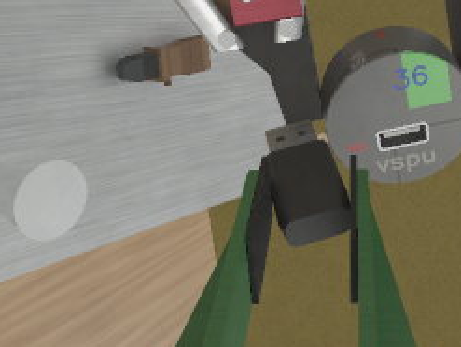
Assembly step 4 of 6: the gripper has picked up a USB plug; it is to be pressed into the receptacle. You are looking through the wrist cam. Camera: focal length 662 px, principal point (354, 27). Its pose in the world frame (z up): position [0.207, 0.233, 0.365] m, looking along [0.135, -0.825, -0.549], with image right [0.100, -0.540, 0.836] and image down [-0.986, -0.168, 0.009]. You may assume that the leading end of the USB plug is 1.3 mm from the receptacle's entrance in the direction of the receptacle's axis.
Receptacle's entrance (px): (403, 136)
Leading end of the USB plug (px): (288, 131)
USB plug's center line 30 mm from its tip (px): (311, 204)
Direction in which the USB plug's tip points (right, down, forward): [-0.25, -0.38, 0.89]
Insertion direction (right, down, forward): [-0.12, -0.40, 0.91]
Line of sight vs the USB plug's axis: 33°
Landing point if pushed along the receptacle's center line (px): (288, 128)
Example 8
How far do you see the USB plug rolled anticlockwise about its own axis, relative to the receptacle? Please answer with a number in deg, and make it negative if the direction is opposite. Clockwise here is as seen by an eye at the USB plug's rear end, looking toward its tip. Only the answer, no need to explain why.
-1
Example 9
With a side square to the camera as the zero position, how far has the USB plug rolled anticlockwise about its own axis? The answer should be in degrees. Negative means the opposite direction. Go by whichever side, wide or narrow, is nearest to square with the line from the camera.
-4
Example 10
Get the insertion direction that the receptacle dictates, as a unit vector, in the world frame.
[0.51, -0.61, -0.60]
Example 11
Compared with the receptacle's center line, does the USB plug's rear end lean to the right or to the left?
Right
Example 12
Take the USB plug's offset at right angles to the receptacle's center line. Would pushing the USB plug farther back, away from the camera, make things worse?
No
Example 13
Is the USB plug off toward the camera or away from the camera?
toward the camera
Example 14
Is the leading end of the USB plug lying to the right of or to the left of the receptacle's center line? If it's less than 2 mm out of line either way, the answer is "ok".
Left
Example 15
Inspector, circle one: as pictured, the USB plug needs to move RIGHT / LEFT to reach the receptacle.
Right
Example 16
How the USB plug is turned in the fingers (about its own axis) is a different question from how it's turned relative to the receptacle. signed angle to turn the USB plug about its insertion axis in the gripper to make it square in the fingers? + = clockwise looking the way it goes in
+8°
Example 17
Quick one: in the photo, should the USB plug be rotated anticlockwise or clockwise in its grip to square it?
It should be rotated clockwise in its grip.
